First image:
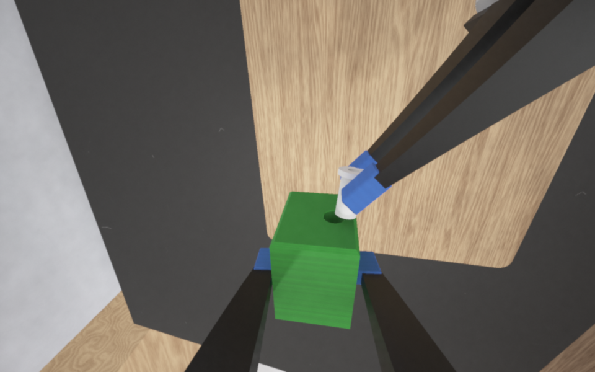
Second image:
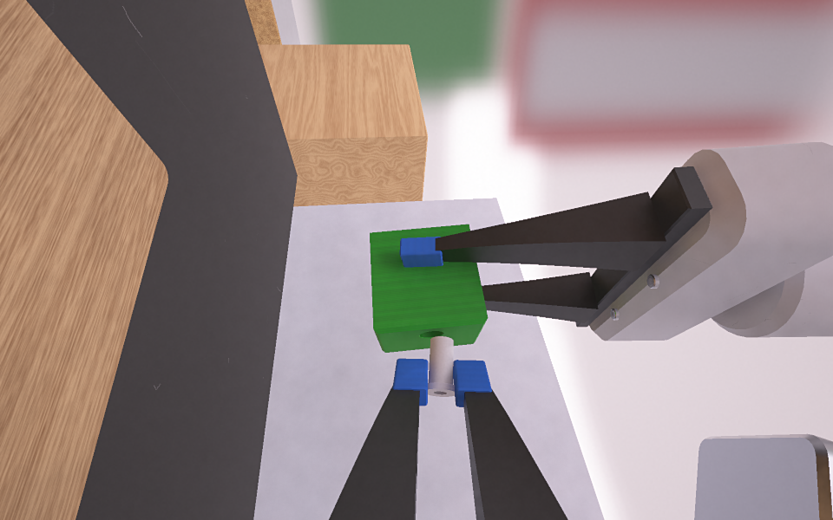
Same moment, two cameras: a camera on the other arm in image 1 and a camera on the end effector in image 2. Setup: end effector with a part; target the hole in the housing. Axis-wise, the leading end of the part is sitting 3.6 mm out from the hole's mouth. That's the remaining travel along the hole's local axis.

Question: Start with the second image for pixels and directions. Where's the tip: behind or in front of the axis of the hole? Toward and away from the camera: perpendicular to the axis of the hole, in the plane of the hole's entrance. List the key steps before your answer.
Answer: The second image: tip at [441, 340], hole at [431, 334]
The first image: tip at [345, 214], hole at [334, 216]
Let g be the gap along the axis, d the offset away from the second image's camera, and s the offset to the right in the second image
s ≈ 3.6 mm
In the second image it looks 2.4 mm out along the axis: 0.96 g + 0.27 d = 2.4
In the first image it looks 4.3 mm across the axis (right is positive): -1.0 d + 0.09 s = 4.3
Solving: g = 3.6 mm, d = -4.0 mm
Final answer: in front

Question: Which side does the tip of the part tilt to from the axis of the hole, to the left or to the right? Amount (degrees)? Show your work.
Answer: Tip at [441, 340]
10 mm back along its center line: [441, 368]
If it were straight, that would be at [445, 369]
The difference has a component of 4.7 px to the left
At about 2.92 px/mm, that's 4.7 / 2.92 = 1.6 mm
Its tail end leans asin(1.6 / 10) = 9° that way, so its tip points to the right
Final answer: 9° right

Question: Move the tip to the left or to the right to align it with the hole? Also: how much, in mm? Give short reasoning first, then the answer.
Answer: Tip at [441, 340], hole at [431, 334]
Gap along the axis ≈ 3.6 mm
Pushed straight in, it lands at [440, 330]
Its miss has a component of 9.7 px to the right
Scale that way ≈ 2.72 px/mm
Offset = 9.7 / 2.72 = 3.6 mm
Final answer: 3.6 mm left
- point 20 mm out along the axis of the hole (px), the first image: [337, 172]
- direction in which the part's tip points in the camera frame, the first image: [-0.11, 0.94, 0.32]
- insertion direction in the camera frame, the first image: [0.01, 0.89, 0.47]
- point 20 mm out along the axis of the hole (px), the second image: [438, 391]
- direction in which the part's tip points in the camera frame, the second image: [0.07, -0.83, 0.55]
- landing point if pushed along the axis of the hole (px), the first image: [344, 222]
